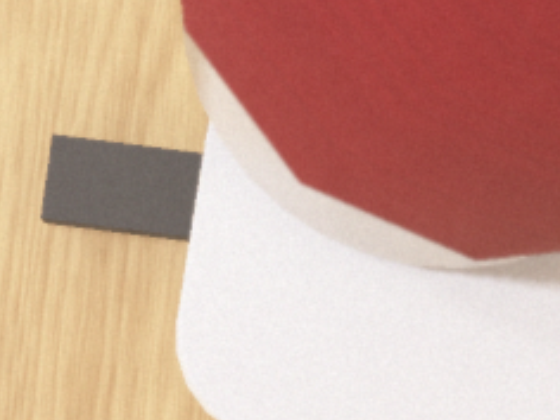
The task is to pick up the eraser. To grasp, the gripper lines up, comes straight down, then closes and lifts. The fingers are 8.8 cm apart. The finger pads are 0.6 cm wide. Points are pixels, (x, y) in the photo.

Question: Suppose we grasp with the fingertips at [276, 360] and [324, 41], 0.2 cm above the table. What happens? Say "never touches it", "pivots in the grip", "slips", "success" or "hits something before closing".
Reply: never touches it
